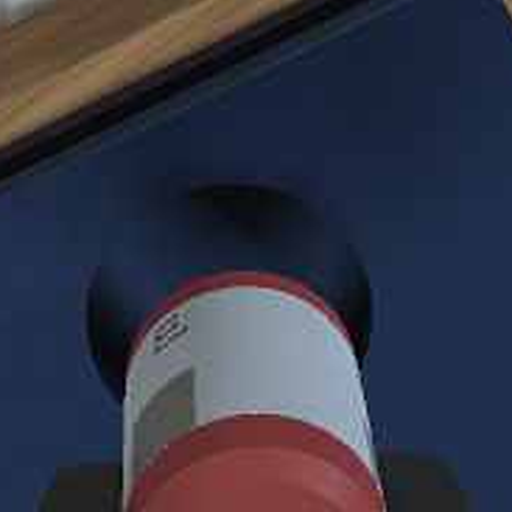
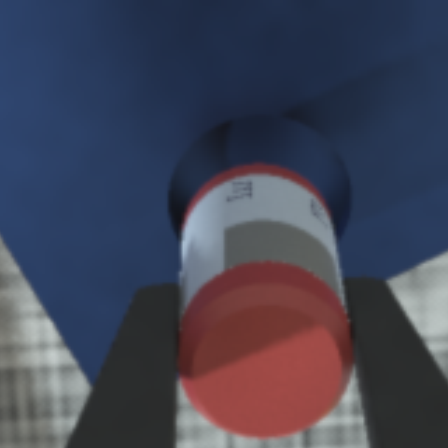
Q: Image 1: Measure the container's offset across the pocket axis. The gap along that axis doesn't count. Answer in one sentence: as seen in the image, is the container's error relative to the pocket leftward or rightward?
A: Its error is rightward.
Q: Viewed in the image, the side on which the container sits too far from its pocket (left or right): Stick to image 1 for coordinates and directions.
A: Right
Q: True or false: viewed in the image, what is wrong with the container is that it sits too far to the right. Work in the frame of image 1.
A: True
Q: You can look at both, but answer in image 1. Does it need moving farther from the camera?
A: No.
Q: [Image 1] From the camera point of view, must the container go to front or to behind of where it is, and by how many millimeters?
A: To front, 1 mm
